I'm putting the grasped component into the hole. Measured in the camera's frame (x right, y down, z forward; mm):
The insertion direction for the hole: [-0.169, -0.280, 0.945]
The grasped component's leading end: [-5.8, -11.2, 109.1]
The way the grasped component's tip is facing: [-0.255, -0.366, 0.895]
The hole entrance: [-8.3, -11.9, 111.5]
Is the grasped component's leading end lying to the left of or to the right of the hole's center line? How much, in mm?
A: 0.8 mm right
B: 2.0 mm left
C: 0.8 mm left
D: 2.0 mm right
D
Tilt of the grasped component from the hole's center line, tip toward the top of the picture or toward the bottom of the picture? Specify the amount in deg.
Up, 5.5°
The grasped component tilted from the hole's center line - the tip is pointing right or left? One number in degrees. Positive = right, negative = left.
-5.1
